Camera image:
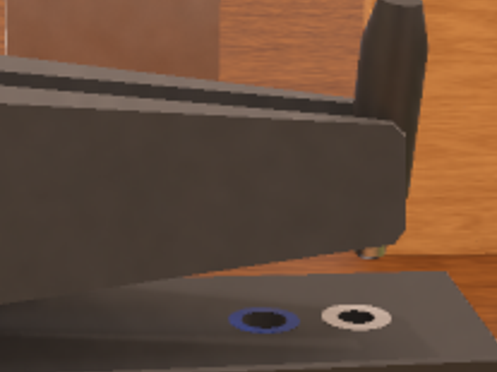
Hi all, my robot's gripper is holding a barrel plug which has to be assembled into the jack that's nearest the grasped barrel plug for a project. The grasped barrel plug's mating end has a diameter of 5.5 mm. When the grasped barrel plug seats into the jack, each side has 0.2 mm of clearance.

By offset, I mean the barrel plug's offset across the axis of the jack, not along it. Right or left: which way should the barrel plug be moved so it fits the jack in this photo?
left
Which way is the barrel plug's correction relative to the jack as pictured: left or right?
Left
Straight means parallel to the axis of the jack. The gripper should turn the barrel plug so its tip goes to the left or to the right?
So the tip goes to the right.
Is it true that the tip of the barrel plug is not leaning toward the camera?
Yes
